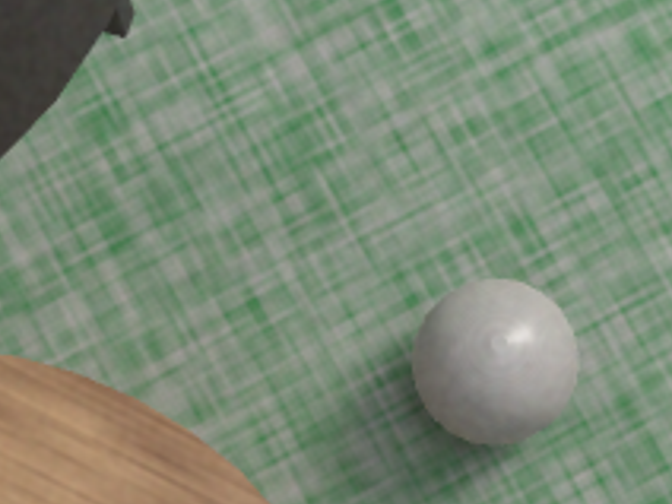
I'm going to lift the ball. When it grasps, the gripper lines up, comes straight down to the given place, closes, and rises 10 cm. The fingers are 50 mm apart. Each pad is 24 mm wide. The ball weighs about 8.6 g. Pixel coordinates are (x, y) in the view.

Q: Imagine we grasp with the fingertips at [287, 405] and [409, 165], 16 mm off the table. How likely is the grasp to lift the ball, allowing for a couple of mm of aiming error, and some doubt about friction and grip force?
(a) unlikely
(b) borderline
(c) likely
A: a
